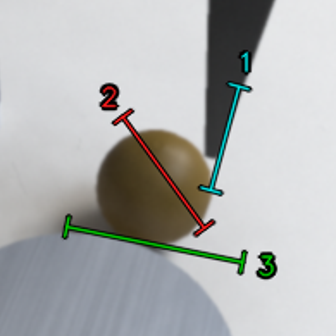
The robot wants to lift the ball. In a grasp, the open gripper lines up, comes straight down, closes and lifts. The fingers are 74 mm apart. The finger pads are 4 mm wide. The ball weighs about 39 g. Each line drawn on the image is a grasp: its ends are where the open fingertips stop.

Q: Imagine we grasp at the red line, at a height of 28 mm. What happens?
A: It's held firmly, and lifts cleanly.
